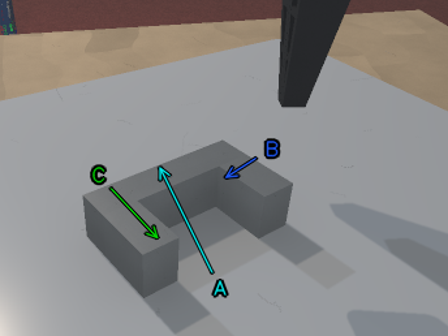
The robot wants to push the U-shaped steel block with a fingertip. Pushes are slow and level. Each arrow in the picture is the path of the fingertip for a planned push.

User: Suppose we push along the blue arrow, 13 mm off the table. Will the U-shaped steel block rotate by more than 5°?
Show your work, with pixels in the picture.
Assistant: The push goes from [255, 158] to [226, 177].
In the picture, it goes mostly left.
The center of mass is at [180, 205].
The push's line passes through the center of mass.
Pushing left, through the center of mass, slides it with almost no turn.
Answer: No.
